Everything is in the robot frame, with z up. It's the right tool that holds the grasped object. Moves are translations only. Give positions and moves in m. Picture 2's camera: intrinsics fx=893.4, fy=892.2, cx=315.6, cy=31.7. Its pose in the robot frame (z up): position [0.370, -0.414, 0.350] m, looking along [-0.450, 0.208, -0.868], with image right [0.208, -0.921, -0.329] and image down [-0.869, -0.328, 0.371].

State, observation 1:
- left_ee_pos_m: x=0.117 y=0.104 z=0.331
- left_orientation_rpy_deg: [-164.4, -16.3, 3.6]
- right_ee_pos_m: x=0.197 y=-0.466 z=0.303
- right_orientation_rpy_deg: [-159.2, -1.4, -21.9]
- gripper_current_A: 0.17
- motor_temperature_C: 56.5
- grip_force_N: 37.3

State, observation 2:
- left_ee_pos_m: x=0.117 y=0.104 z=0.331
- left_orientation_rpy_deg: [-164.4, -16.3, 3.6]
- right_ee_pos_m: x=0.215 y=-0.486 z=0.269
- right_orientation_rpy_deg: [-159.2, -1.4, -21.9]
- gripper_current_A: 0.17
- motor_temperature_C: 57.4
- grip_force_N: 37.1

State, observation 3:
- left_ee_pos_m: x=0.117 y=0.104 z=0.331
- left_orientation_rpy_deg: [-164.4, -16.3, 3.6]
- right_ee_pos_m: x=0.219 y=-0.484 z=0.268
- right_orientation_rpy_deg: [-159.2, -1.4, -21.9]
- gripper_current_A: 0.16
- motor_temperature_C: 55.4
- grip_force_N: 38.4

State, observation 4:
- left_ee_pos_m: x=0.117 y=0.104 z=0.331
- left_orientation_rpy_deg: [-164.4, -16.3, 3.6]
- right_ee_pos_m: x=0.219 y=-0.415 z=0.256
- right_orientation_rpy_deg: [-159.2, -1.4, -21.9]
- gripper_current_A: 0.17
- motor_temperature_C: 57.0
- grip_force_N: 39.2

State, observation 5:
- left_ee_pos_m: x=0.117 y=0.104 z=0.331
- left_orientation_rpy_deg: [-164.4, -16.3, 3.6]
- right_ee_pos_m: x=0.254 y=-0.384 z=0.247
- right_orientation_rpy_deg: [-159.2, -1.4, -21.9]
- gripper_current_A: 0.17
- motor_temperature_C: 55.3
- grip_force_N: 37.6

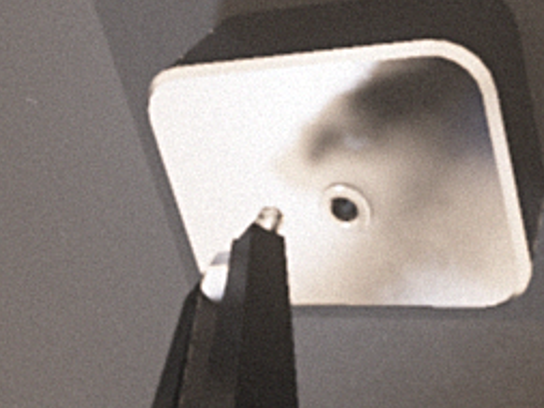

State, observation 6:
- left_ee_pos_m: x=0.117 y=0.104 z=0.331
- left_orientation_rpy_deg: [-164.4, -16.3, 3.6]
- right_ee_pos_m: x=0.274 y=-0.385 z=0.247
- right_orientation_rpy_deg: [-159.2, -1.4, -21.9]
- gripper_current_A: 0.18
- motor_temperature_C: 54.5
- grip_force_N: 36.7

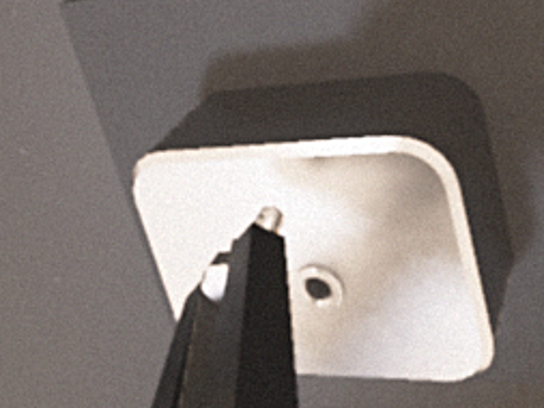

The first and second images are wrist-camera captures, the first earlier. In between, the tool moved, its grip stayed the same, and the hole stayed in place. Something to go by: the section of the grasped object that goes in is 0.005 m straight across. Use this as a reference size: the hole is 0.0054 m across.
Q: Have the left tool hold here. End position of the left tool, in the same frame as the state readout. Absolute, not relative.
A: x=0.117 y=0.104 z=0.331
